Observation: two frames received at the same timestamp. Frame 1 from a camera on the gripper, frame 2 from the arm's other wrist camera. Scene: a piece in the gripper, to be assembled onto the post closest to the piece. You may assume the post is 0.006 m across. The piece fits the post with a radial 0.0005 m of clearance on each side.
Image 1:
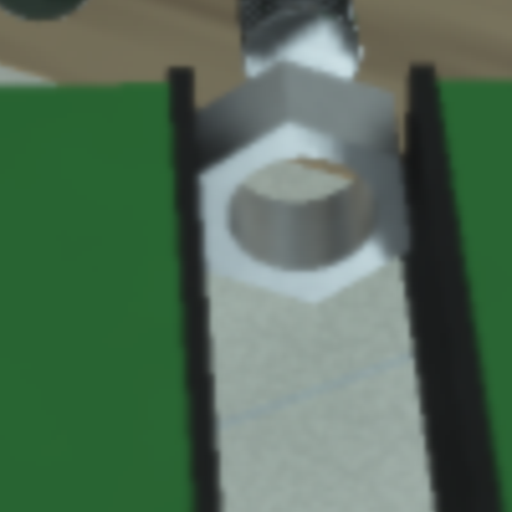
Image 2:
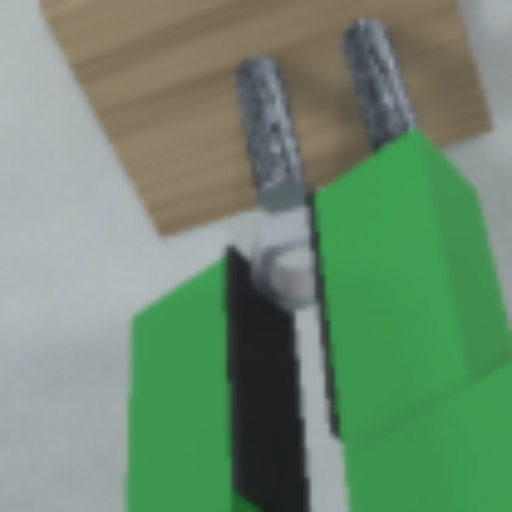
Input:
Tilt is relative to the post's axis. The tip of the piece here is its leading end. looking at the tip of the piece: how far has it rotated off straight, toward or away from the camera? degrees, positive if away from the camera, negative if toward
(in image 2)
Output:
+6°

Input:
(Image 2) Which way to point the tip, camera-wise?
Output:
Toward the camera.

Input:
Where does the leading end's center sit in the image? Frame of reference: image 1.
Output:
[297, 145]

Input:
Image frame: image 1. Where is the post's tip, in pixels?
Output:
[301, 60]

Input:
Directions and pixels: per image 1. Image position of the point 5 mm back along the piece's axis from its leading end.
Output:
[301, 213]

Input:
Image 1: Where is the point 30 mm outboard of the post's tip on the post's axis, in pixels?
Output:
[344, 429]

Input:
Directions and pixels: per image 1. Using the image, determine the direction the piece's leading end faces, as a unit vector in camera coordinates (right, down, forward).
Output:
[0.05, -0.59, 0.81]

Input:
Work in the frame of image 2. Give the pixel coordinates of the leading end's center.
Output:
[298, 243]

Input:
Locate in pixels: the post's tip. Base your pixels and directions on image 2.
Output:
[283, 198]

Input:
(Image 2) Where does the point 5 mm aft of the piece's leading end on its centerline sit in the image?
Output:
[302, 273]

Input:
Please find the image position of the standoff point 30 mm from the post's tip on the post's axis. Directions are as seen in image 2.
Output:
[326, 406]

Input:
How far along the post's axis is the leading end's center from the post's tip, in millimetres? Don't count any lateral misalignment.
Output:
7.7 mm

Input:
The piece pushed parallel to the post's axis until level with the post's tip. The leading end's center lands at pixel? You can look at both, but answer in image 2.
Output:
[287, 194]

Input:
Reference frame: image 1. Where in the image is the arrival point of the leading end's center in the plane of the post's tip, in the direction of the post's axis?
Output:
[287, 62]
